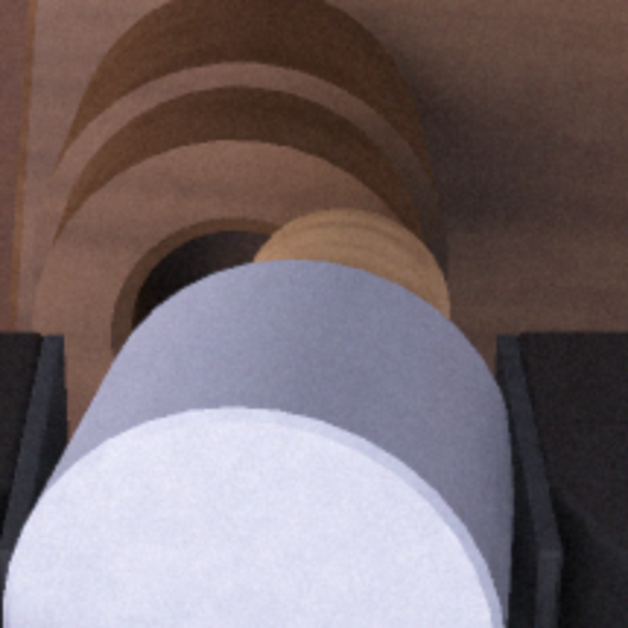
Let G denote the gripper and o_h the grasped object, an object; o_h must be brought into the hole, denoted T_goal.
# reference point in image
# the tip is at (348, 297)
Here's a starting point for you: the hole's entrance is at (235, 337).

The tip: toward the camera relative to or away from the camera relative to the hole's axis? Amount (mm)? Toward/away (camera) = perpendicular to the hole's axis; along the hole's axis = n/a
7 mm toward
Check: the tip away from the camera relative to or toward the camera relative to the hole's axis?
toward
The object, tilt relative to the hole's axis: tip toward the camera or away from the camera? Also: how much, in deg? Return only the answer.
1° toward
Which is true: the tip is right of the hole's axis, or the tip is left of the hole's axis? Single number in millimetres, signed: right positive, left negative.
8
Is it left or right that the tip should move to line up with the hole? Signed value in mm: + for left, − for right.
8
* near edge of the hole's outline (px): (234, 236)
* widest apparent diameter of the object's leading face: 148 px
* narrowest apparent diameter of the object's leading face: 137 px
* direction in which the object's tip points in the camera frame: [0.13, -0.26, 0.96]
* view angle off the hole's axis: 20°
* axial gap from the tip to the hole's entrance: 10 mm
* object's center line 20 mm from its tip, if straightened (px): (358, 404)
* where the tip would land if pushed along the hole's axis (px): (345, 251)
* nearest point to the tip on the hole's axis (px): (231, 387)
